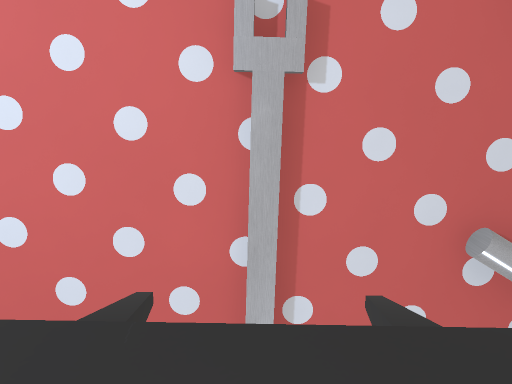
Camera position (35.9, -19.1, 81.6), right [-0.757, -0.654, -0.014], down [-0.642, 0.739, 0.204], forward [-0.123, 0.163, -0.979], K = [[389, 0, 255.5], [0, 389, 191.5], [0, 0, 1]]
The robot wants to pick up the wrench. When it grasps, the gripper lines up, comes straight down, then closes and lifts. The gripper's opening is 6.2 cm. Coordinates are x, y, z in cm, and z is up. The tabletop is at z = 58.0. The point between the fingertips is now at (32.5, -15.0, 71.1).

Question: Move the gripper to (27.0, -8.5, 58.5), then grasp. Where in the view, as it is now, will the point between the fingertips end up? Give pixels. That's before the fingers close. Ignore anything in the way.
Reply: (258, 327)

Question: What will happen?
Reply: It swings in the fingers, since they grip too far from its center of mass.

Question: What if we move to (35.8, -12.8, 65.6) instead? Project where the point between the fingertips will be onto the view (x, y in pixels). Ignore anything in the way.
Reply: (167, 226)

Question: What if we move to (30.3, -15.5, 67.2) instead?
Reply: (310, 276)

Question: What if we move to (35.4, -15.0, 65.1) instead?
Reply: (209, 193)

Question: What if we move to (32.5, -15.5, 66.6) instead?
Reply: (268, 237)

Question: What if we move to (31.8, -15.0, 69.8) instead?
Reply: (273, 292)

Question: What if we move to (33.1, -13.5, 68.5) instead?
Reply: (218, 281)

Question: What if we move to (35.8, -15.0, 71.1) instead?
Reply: (169, 227)

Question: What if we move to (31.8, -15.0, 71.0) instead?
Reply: (275, 311)
